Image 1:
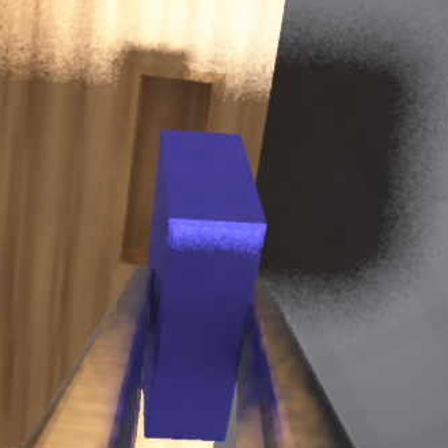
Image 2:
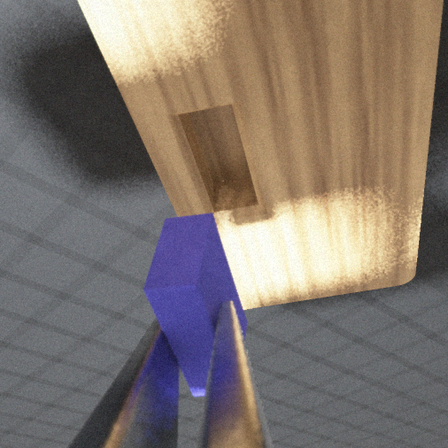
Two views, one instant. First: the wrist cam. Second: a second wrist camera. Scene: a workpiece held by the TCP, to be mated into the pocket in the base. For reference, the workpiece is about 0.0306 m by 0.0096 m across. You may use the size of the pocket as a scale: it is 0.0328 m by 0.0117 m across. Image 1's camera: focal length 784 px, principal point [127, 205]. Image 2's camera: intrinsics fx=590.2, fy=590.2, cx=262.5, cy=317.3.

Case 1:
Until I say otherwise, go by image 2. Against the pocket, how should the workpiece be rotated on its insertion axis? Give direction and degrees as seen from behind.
Clockwise 1.7°
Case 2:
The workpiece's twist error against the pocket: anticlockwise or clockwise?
The twist error is anticlockwise.
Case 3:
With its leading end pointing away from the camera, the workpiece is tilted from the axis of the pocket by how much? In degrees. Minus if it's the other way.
13.2
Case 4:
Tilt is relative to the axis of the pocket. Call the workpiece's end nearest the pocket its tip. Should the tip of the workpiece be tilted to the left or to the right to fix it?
The tip should be tilted to the left.
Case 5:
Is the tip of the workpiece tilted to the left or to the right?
The tip is tilted to the right.
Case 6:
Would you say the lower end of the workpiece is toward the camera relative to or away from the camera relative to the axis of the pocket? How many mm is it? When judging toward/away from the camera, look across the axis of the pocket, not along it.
Away, 0.8 mm
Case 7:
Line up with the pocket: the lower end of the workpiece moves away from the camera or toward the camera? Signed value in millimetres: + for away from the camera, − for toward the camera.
-0.8
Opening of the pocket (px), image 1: [163, 179]
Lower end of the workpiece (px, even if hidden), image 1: [186, 236]
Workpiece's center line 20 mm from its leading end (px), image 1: [199, 338]
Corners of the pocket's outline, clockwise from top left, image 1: [140, 75], [213, 84], [186, 275], [118, 266]
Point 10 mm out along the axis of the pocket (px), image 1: [161, 194]
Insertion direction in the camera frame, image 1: [0.08, -0.27, 0.96]
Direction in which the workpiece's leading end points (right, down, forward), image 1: [0.00, -0.52, 0.86]
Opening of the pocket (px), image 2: [222, 169]
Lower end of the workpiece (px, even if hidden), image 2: [209, 272]
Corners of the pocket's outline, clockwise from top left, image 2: [178, 120], [232, 110], [259, 210], [214, 217]
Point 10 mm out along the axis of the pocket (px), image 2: [224, 202]
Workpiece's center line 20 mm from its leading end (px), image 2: [195, 344]
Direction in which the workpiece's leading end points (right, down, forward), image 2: [0.08, -0.72, 0.69]
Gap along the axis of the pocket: 28.6 mm
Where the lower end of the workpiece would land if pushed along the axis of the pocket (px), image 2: [205, 172]
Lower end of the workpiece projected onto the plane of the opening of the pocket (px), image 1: [188, 182]
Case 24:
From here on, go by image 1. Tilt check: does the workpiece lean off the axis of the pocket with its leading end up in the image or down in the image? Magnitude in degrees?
Up, 15.3°
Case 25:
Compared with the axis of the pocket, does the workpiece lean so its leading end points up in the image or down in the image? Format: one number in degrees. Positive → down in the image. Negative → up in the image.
-15.3
